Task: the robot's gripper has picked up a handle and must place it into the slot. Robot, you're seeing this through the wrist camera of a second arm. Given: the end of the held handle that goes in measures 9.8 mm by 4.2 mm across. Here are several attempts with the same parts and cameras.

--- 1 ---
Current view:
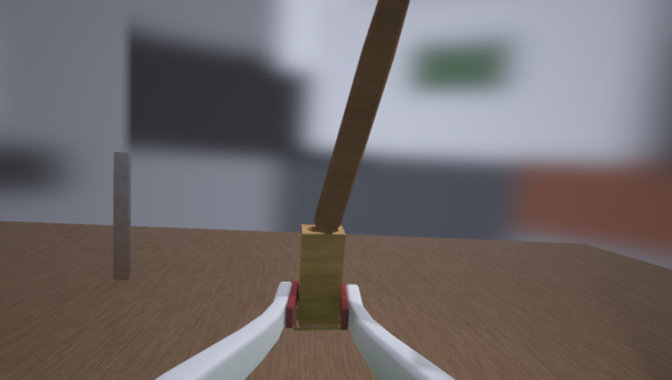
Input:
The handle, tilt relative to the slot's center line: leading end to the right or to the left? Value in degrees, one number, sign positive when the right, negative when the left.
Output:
-12
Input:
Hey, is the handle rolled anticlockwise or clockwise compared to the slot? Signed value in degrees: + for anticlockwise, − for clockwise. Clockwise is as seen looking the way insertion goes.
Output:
0
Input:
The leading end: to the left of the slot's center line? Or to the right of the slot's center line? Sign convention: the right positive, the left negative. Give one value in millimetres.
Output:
0.6

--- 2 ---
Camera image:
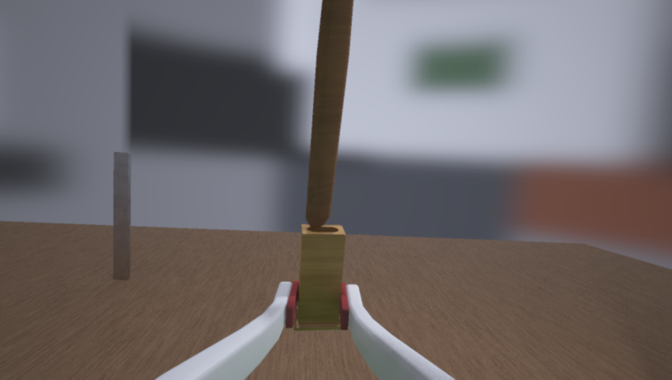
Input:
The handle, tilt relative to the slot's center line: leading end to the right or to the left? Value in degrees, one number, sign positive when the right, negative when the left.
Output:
-2
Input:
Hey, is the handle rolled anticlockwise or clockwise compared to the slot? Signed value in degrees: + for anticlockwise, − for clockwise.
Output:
25
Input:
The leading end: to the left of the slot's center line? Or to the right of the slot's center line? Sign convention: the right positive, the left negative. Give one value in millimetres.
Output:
-2.2

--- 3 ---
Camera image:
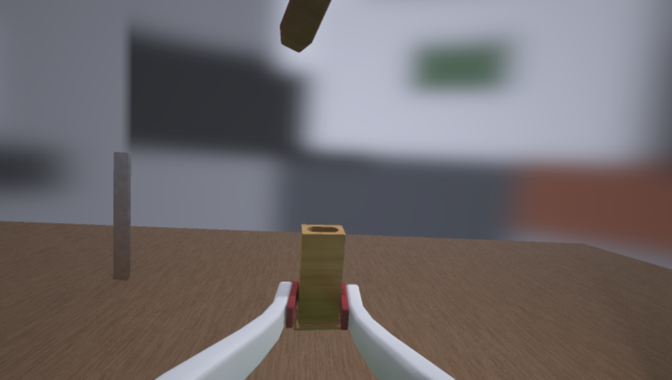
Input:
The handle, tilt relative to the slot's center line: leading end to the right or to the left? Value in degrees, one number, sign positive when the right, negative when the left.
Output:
-23
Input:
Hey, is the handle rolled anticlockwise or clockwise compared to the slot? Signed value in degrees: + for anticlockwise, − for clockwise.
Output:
7
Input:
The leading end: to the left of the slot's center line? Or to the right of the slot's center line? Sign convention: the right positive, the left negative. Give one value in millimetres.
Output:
-13.4

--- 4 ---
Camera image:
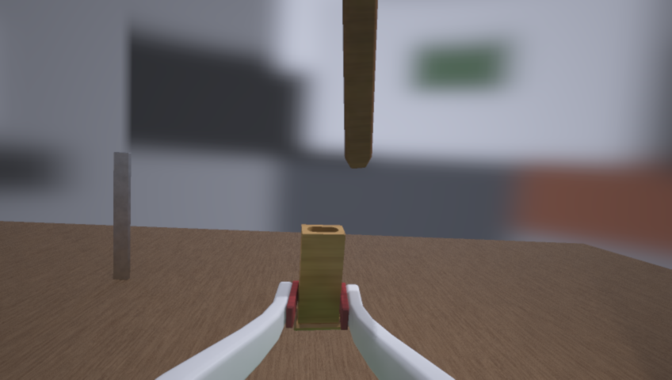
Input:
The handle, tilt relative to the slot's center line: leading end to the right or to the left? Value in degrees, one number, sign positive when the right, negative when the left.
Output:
5
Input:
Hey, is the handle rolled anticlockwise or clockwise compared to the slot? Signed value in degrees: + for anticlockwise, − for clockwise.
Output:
0
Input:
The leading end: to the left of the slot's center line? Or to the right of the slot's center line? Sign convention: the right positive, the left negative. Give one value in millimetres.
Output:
11.2

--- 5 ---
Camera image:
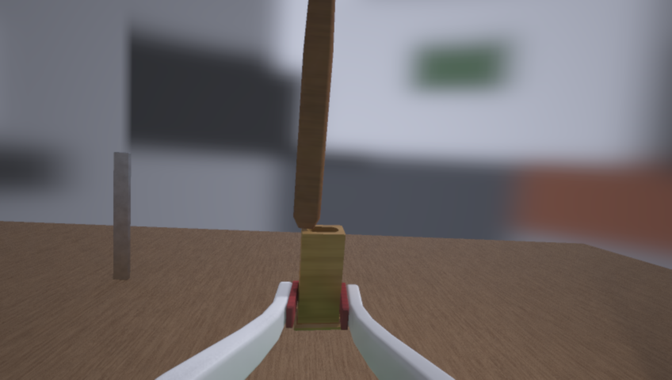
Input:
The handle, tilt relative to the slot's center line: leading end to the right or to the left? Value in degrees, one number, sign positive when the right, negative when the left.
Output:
-1
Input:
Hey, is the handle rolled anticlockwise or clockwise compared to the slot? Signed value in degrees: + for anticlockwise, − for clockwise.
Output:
-8
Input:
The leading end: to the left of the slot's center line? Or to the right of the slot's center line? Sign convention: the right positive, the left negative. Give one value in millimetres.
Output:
-6.3

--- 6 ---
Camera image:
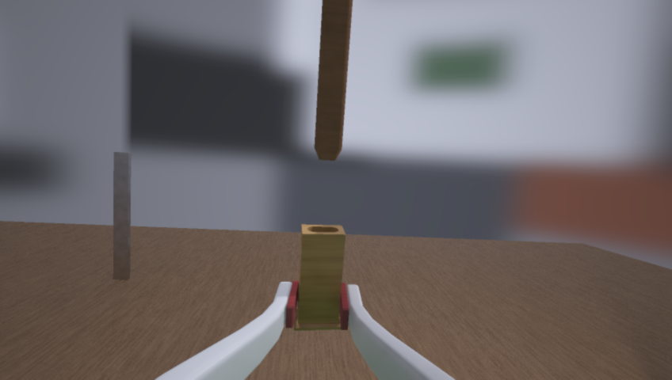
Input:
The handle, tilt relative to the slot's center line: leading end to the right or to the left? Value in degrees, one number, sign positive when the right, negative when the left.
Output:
0
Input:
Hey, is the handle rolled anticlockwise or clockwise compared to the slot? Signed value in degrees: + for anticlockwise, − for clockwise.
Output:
0
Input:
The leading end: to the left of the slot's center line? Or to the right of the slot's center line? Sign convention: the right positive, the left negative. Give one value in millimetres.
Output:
0.0

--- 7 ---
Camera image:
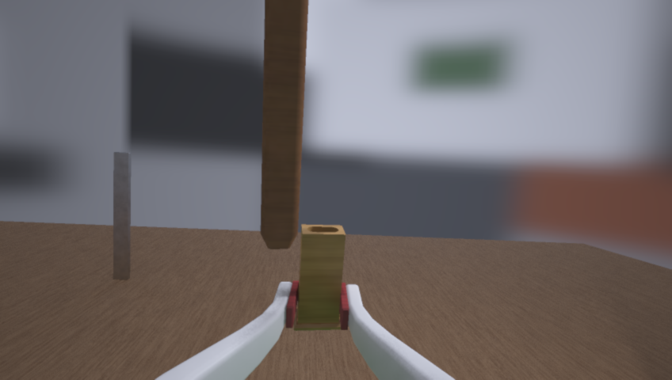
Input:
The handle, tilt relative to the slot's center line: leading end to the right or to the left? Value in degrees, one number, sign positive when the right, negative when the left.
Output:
0
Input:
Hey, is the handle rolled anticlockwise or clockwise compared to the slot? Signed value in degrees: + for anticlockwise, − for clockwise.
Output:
5
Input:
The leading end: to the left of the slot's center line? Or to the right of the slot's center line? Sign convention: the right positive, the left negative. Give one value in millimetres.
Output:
-13.4

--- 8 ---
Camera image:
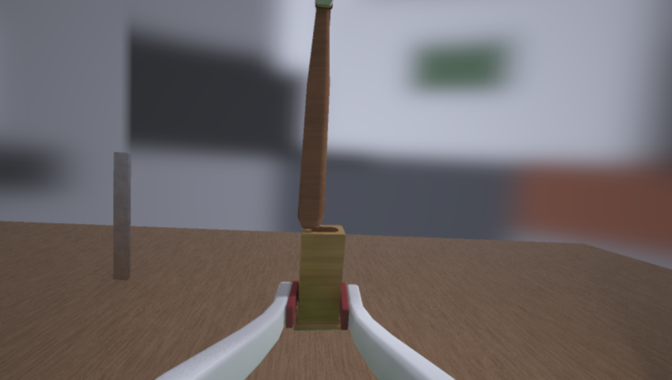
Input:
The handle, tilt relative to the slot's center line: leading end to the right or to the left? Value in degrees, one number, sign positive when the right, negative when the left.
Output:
0
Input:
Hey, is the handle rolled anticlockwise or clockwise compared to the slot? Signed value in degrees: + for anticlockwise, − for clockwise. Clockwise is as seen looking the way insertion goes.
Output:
-16
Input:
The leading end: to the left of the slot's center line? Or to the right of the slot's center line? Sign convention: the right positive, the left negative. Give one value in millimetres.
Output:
-4.7
